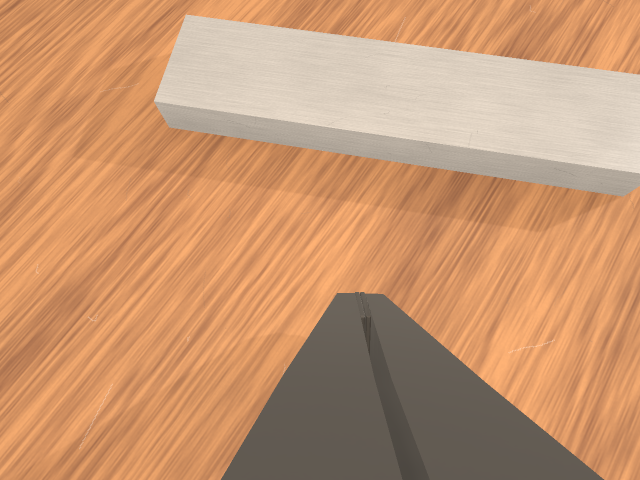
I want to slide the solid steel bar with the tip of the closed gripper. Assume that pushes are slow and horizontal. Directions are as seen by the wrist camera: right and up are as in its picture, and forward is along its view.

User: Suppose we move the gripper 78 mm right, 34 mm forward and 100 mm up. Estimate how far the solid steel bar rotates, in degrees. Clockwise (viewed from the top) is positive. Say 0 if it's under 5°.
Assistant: -33

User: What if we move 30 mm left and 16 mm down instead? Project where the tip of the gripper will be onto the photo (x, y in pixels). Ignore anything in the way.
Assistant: (262, 368)

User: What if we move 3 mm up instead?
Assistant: (359, 309)

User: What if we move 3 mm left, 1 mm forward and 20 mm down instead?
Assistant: (350, 380)
